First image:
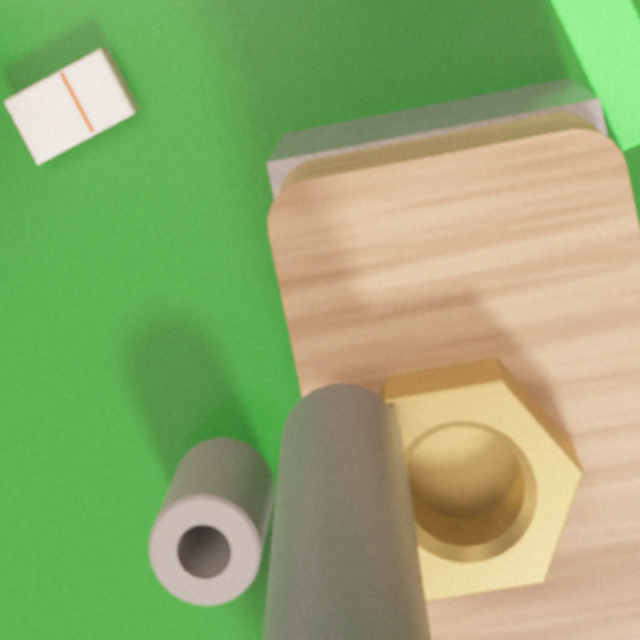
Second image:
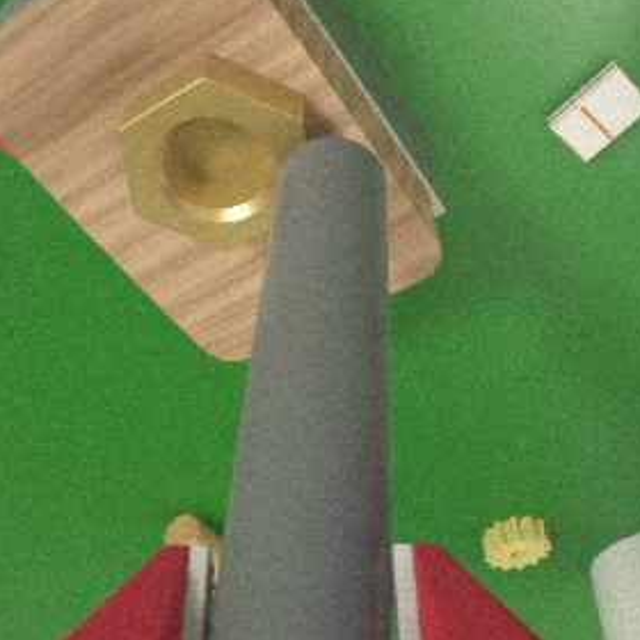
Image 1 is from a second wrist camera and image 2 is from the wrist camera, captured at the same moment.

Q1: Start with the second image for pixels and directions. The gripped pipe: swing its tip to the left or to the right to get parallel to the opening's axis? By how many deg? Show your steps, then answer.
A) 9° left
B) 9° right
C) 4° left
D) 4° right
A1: Tip at (332, 182)
50 mm back along its center line: (320, 367)
If it were straight, that would be at (340, 367)
The difference has a component of 20.3 px to the left
At about 6.45 px/mm, that's 20.3 / 6.45 = 3.1 mm
Its rear end leans asin(3.1 / 50) = 4° that way, so its tip points to the right
Answer: C
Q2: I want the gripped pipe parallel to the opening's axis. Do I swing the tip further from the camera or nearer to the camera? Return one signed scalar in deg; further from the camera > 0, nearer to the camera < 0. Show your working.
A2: If it were straight, the gripped pipe would be seen about 35° from end-on
It's seen about 35° from end-on
Its rear end leans 35 - 35 = 0°
Answer: 0
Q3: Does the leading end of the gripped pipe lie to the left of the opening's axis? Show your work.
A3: Tip at (332, 182), opening at (214, 171)
Gap along the axis ≈ 2.5 mm
Pushed straight in, it lands at (332, 175)
Its miss has a component of 117.6 px to the right
Scale that way ≈ 4.9 px/mm
Offset = 117.6 / 4.9 = 24.0 mm
Answer: No
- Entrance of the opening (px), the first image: (464, 492)
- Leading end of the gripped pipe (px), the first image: (342, 442)
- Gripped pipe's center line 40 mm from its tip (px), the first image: (345, 574)
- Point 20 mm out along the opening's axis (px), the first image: (472, 553)
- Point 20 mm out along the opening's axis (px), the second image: (205, 231)
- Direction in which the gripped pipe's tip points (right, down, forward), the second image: [0.06, -0.59, 0.80]
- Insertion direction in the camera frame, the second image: [0.00, -0.59, 0.81]
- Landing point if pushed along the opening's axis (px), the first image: (342, 436)
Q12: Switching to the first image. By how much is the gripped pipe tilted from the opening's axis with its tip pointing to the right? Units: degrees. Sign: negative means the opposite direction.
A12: -3
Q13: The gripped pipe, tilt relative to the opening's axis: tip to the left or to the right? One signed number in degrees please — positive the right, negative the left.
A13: -3
